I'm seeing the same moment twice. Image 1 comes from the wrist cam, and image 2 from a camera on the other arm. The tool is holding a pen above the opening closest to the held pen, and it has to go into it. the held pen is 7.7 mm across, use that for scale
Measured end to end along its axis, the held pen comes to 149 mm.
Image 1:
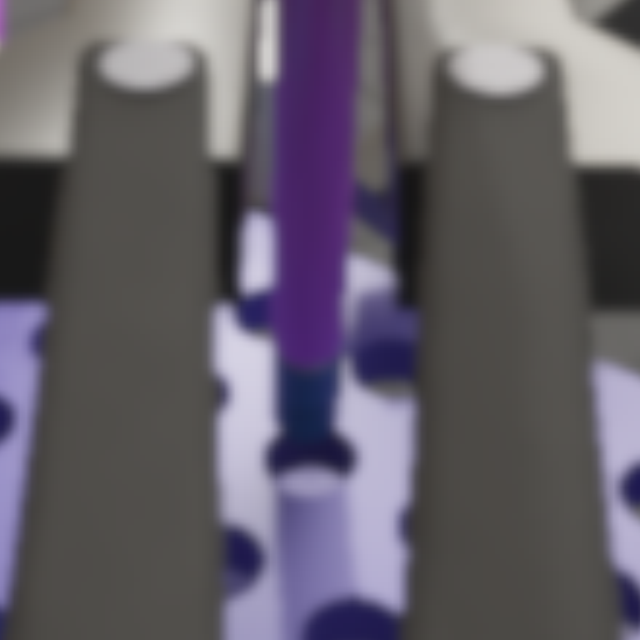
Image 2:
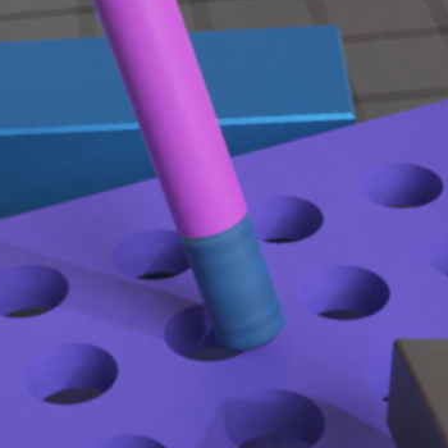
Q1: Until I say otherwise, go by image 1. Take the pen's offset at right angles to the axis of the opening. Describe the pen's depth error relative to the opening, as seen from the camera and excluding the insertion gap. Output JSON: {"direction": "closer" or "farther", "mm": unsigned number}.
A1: {"direction": "farther", "mm": 5.2}
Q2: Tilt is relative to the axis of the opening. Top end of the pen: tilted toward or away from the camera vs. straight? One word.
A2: toward
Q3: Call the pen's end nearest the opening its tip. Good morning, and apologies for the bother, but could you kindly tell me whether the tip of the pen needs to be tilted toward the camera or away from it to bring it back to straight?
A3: Toward
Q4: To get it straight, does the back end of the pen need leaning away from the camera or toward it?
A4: Away from the camera
